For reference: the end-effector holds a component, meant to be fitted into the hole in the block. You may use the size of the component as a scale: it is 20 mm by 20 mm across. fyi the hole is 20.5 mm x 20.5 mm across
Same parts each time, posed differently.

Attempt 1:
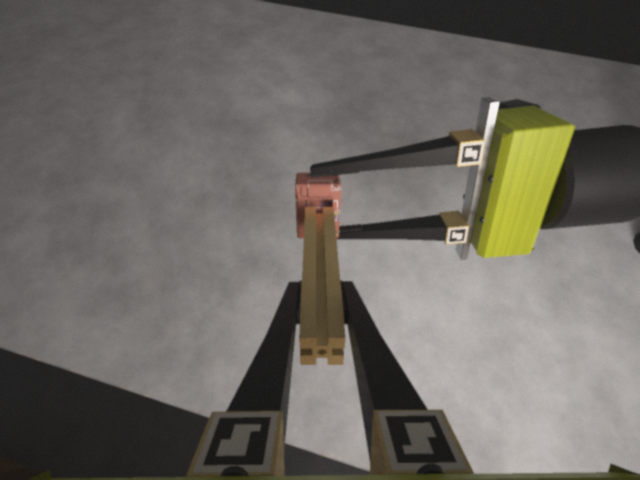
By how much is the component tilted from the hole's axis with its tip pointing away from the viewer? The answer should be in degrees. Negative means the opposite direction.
0
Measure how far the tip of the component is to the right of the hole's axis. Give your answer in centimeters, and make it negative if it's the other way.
0.00

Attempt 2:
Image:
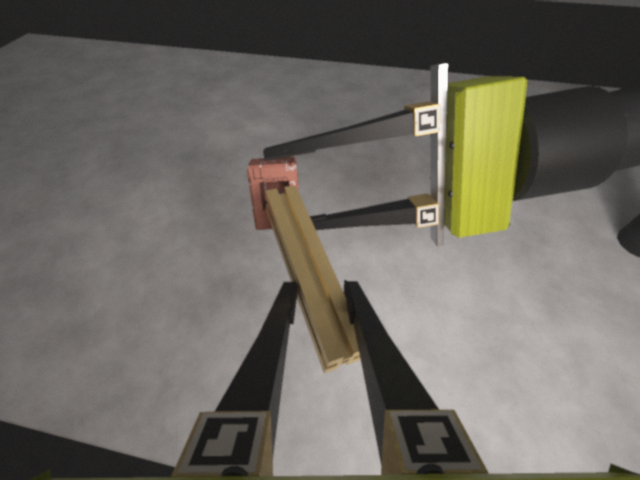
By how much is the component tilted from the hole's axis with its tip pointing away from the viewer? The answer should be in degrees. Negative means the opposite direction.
-25
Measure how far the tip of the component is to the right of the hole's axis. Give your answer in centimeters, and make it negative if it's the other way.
0.34

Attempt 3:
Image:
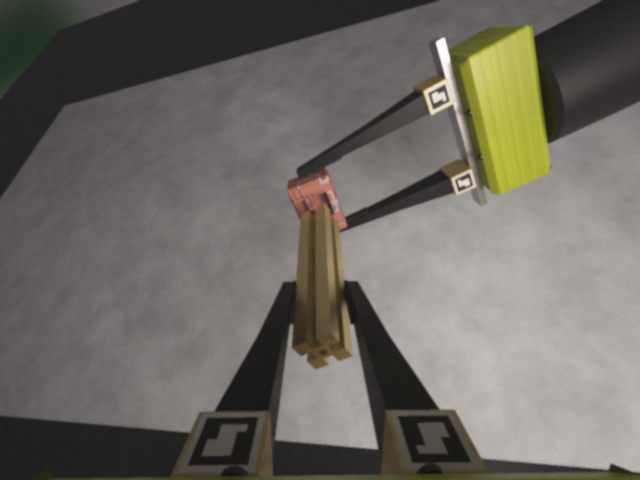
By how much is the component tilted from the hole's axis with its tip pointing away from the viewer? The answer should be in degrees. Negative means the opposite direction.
-4
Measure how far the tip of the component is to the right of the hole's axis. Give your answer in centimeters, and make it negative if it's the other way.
-0.02

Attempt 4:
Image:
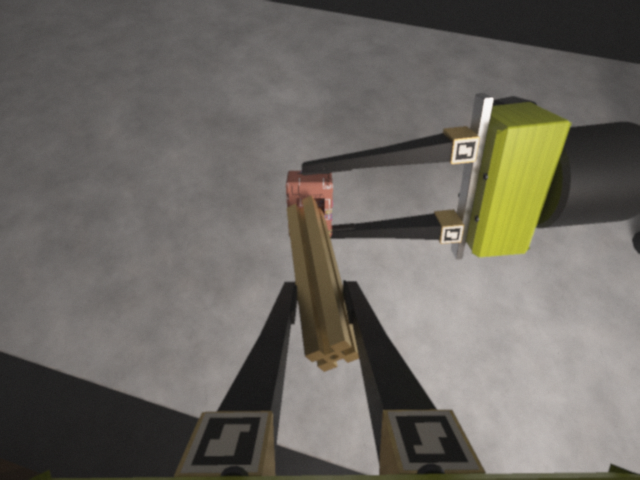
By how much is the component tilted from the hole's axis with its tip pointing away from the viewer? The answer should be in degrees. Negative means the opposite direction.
-6
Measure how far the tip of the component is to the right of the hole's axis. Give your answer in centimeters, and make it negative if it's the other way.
-0.37

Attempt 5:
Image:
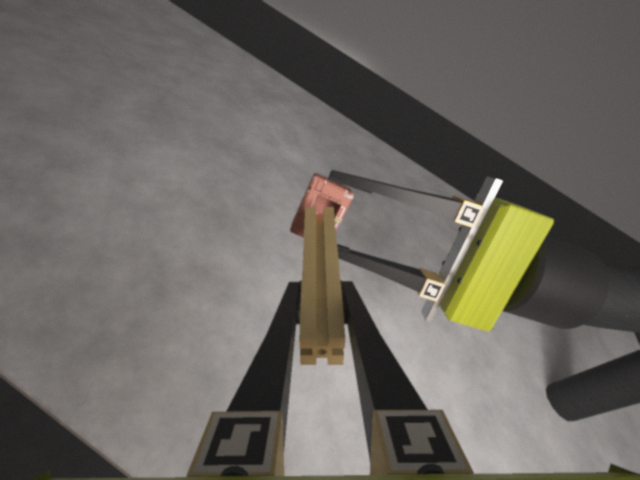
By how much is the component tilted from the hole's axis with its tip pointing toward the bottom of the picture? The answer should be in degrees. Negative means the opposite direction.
-17
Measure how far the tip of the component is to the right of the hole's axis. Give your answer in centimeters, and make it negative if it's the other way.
-0.32

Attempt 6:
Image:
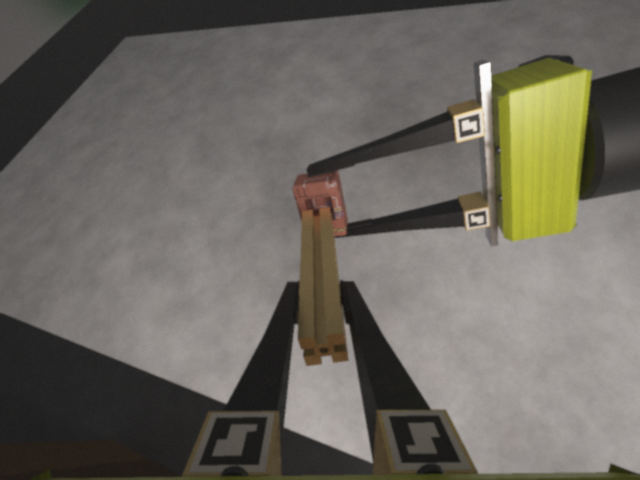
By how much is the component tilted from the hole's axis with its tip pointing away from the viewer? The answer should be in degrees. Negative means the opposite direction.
3

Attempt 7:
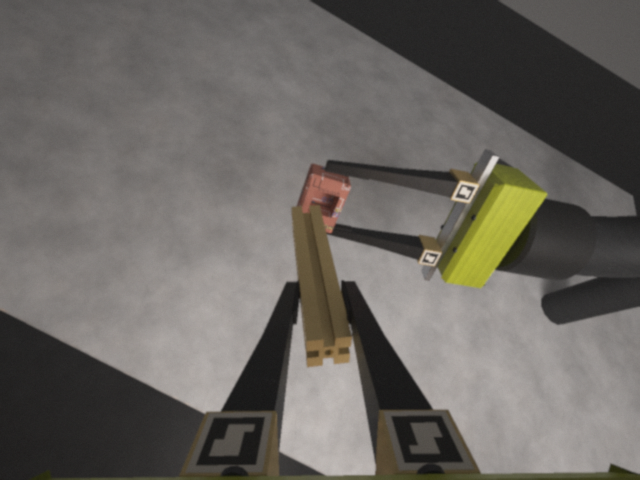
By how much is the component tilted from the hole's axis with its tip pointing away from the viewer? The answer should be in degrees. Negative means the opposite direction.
-1
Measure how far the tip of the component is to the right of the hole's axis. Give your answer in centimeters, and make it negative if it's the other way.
-1.36

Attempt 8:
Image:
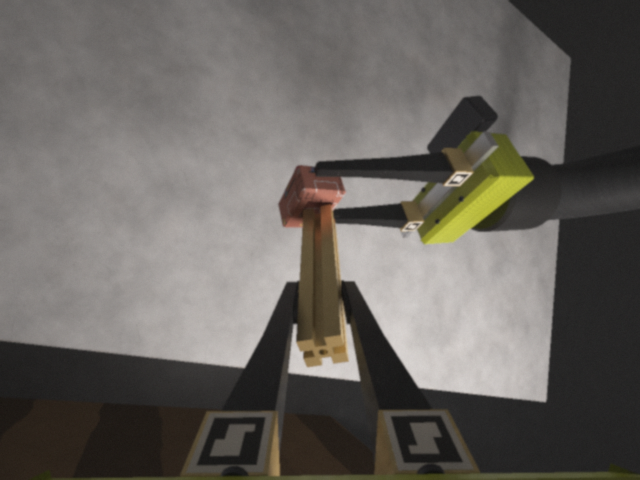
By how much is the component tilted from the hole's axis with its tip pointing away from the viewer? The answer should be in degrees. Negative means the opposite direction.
28
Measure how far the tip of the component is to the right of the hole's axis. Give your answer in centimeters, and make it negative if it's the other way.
0.14
